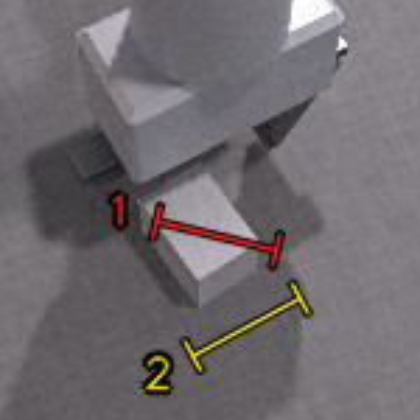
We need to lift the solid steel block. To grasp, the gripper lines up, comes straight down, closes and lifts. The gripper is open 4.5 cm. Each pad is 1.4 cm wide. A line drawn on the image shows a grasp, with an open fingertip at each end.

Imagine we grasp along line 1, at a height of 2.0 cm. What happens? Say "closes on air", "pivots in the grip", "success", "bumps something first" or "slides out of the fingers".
bumps something first
